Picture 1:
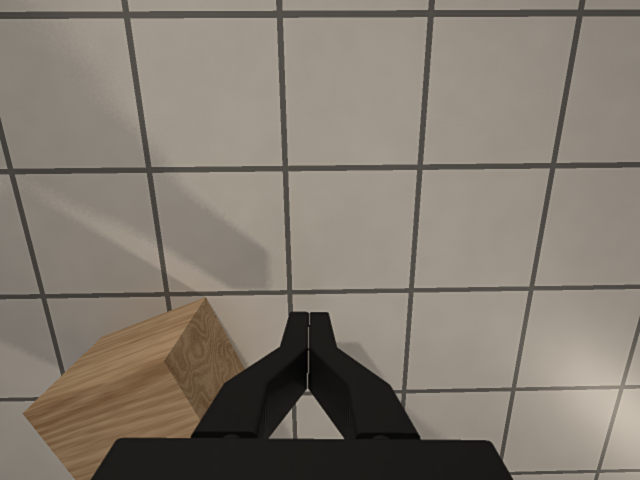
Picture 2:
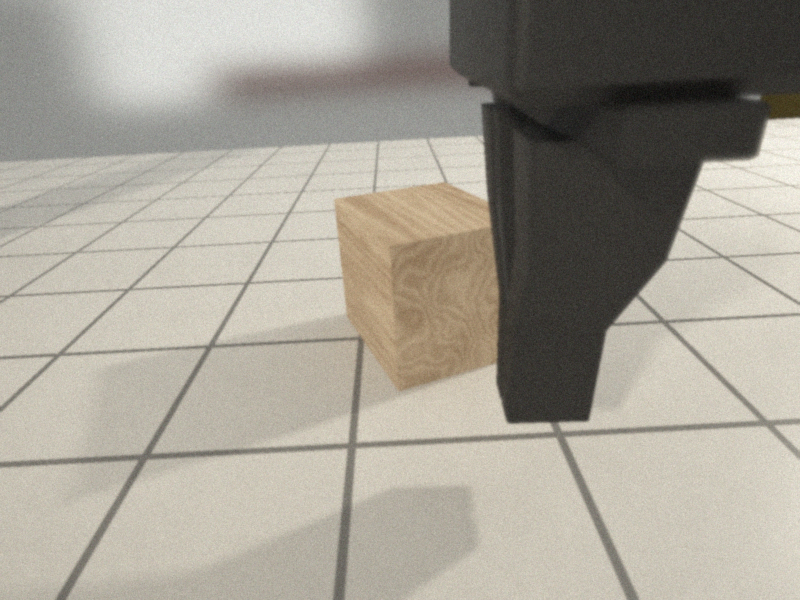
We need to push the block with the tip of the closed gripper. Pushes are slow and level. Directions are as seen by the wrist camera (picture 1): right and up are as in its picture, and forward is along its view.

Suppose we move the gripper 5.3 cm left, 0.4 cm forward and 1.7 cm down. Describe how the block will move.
It slides along with almost no turn.

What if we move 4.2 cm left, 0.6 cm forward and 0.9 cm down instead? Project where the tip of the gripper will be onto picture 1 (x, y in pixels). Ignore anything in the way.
(215, 347)
